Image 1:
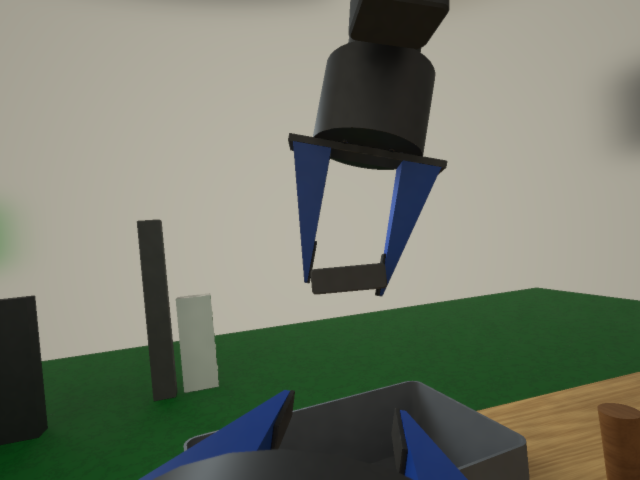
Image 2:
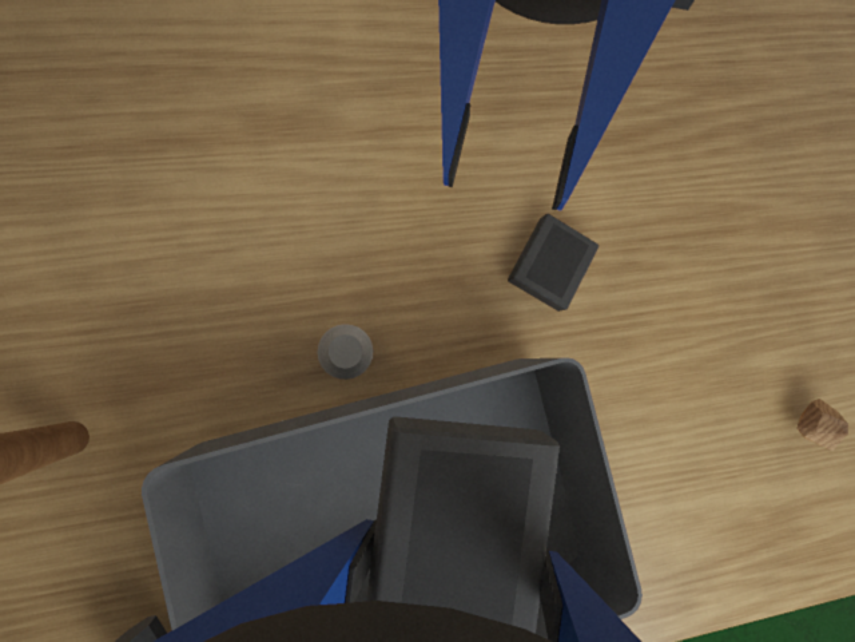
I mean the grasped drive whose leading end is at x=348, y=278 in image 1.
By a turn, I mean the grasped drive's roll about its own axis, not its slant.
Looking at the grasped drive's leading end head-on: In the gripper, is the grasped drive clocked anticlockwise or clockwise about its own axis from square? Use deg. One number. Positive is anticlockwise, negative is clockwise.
15
